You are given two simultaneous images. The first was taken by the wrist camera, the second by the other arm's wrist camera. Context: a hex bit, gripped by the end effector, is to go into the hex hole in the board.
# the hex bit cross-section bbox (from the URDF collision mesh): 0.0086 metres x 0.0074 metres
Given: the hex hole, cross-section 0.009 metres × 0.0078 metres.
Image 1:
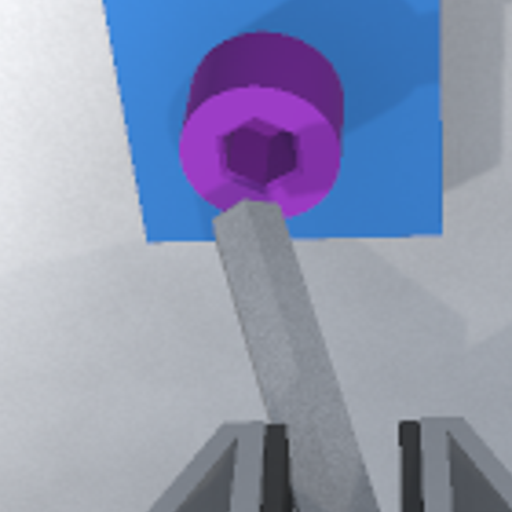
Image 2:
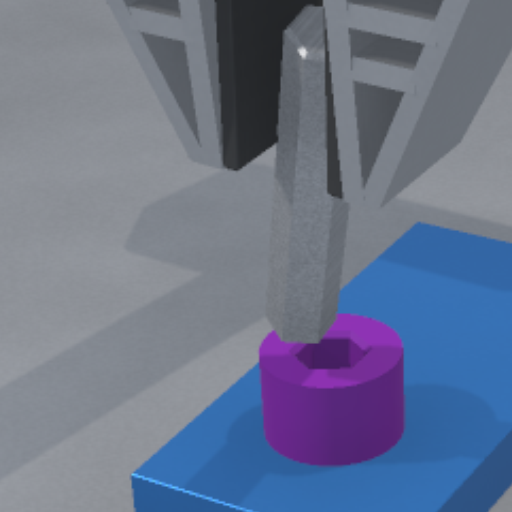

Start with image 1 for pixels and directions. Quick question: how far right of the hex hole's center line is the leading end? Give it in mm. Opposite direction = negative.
-0.6

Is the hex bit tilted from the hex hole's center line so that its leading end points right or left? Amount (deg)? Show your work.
Leading end at [246, 219]
30 mm back along its center line: [319, 454]
If it were straight, that would be at [220, 412]
The difference has a component of 106.1 px right
At about 10.29 px/mm, that's 106.1 / 10.29 = 10.3 mm
Its back end leans asin(10.3 / 30) = 20° that way, so its leading end points left
Answer: Left, 20 degrees

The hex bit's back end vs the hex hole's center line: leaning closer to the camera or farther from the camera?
Farther

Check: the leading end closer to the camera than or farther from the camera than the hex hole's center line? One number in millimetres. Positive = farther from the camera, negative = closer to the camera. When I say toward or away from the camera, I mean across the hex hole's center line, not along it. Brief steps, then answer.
Image 1: leading end at [246, 219], hex hole at [260, 156]
Image 2: leading end at [300, 320], hex hole at [330, 349]
Let g be the gap along the axis, d the offset away from image 1's camera, and s the offset to the right in image 1
s ≈ -0.6 mm
In image 1 it looks 7.0 mm out along the axis: 0.58 g + 0.82 d = 7.0
In image 2 it looks 3.7 mm out along the axis: 0.86 g - 0.37 d - 0.35 s = 3.7
Solving: g = 5.9 mm, d = 4.3 mm
Answer: 4.3

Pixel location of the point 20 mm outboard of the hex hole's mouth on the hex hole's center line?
[245, 270]

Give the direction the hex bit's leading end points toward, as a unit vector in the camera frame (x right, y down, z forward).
[-0.28, -0.83, 0.48]

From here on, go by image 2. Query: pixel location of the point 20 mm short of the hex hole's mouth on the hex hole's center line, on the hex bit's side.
[323, 203]

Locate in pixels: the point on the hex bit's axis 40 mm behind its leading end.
[321, 91]

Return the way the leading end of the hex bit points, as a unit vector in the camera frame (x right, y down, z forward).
[-0.05, 0.54, 0.84]

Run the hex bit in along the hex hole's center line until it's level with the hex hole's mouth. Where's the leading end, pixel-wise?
[302, 362]

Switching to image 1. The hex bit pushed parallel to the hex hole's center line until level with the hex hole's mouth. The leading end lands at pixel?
[250, 187]

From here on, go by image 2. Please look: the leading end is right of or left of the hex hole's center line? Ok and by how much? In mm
Left, 3.5 mm

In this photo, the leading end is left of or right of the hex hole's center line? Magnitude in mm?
Left, 3.5 mm
